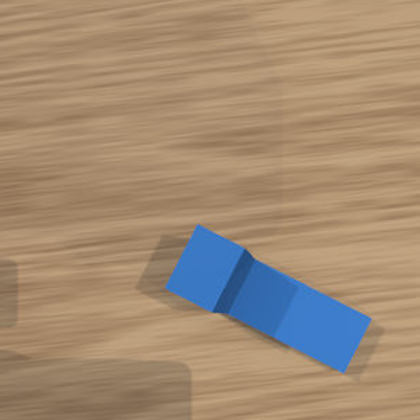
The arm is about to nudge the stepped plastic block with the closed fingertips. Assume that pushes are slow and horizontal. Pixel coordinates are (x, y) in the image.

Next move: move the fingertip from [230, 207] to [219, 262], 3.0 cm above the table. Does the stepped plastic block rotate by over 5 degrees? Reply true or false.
true
